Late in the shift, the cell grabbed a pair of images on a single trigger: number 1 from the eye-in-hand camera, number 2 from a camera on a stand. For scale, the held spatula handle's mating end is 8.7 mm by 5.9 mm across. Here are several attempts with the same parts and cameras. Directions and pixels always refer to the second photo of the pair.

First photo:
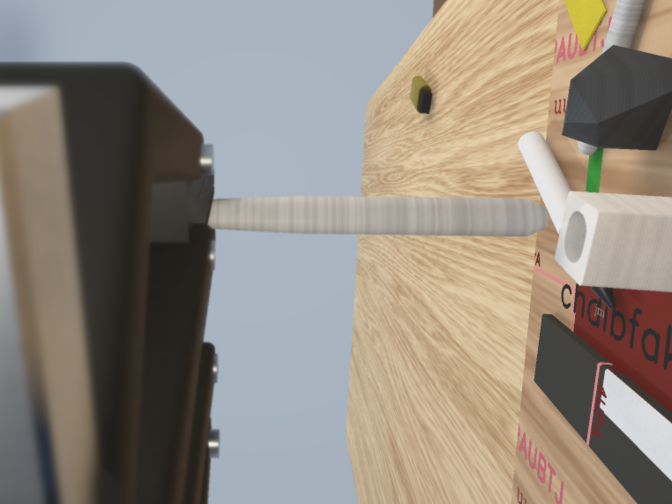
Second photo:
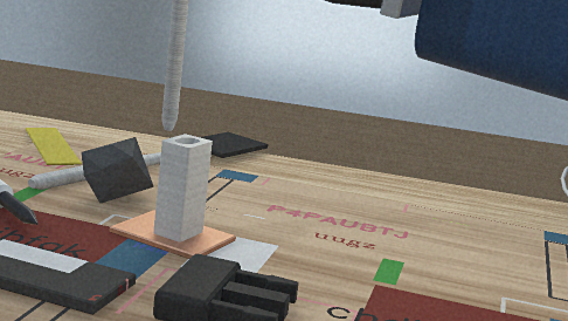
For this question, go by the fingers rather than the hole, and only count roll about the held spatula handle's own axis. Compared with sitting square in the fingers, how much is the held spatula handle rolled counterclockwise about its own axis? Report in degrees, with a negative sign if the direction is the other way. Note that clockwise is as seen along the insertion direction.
29

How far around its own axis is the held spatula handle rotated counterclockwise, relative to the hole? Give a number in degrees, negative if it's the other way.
29

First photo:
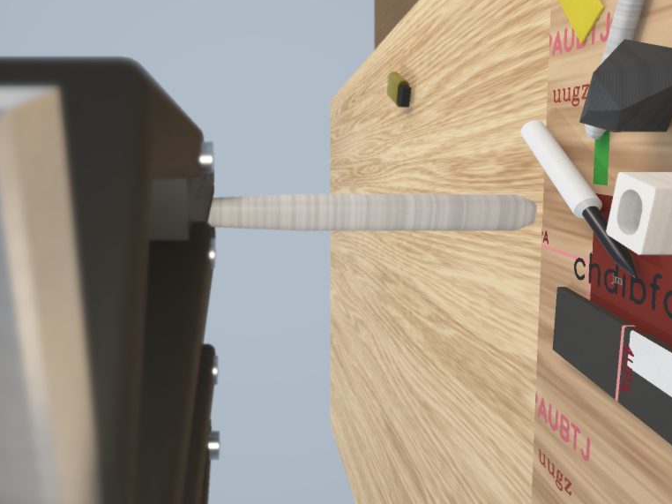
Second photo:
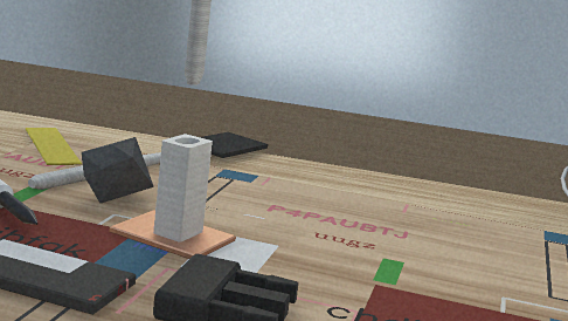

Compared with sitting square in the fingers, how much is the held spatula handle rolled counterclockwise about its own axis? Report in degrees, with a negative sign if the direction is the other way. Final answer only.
0

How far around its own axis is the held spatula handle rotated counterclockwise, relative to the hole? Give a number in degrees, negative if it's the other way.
0

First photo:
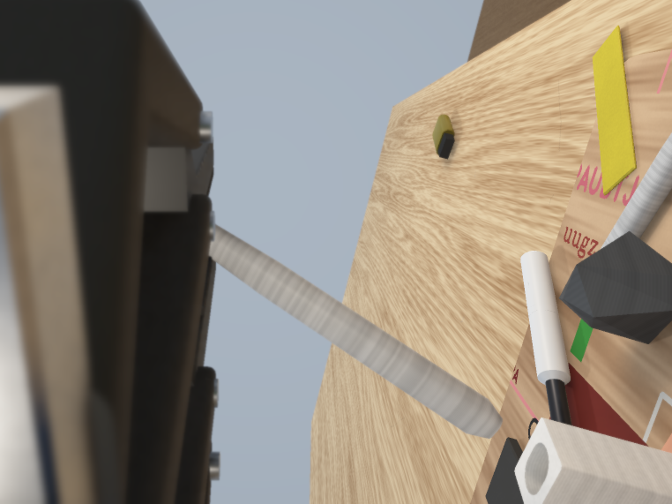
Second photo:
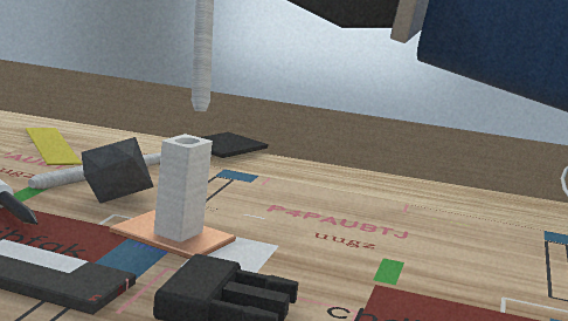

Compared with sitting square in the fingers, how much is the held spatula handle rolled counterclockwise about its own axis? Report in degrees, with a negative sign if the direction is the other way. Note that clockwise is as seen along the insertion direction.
2

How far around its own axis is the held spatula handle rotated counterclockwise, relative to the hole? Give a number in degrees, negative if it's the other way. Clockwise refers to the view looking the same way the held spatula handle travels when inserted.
1

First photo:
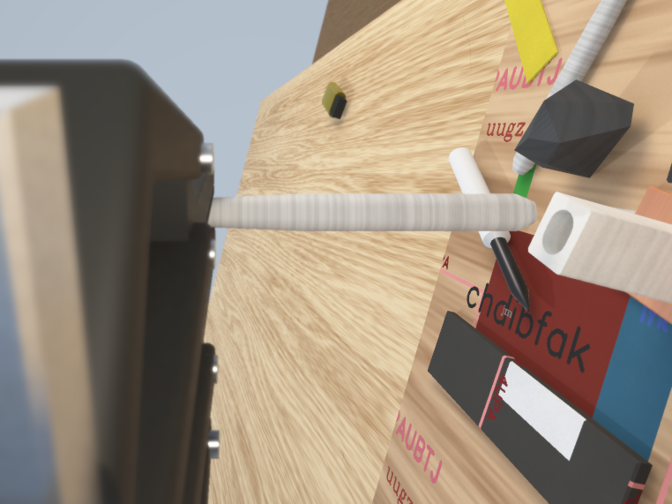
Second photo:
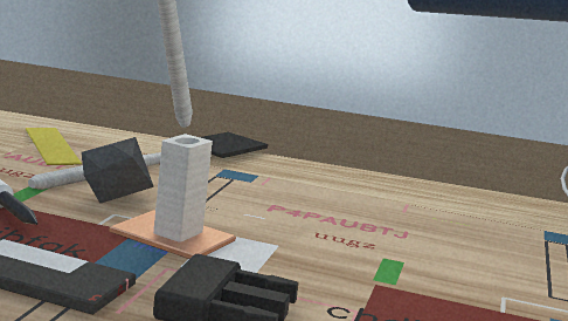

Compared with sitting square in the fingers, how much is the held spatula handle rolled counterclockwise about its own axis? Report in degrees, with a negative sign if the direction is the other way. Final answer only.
22

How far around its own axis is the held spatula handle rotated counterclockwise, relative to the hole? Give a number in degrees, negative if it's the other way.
22
